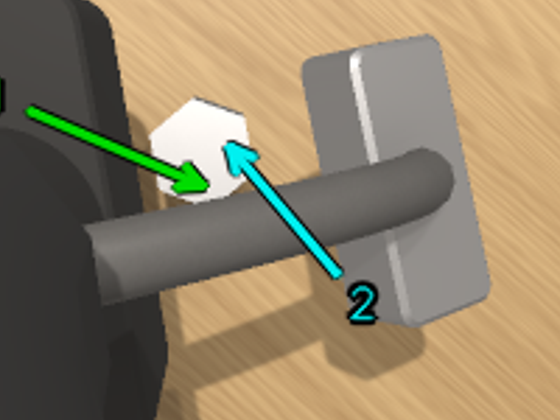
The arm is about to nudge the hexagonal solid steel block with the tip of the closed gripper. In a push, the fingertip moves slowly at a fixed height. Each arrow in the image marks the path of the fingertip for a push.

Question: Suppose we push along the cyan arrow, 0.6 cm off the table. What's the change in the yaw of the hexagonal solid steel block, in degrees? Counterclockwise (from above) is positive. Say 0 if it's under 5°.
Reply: 33
